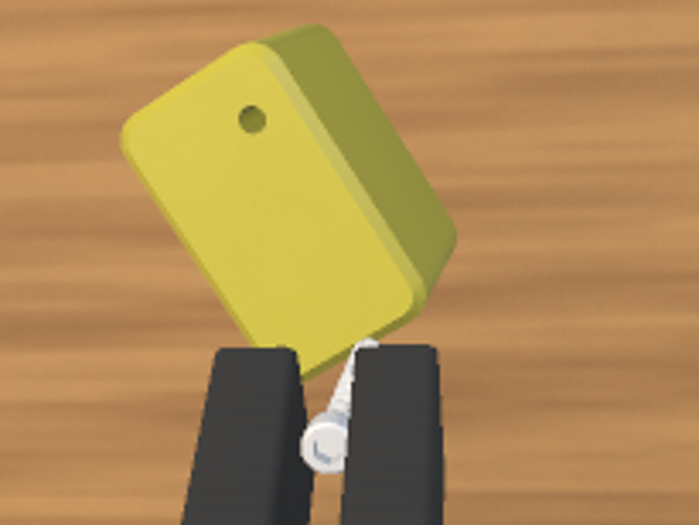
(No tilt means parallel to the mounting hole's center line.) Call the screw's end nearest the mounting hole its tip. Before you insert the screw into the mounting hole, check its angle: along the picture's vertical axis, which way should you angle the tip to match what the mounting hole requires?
Down

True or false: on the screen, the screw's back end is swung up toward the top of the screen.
False

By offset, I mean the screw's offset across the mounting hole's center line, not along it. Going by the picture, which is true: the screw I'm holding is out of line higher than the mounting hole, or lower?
lower

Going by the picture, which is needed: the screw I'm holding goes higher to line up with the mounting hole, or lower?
higher

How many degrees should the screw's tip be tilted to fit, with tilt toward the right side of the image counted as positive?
2°

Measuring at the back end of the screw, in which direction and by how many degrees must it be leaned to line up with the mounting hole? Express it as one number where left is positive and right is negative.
+2°

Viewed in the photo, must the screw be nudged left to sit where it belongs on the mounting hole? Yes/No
Yes

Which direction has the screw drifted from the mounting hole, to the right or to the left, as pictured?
It has drifted to the right.
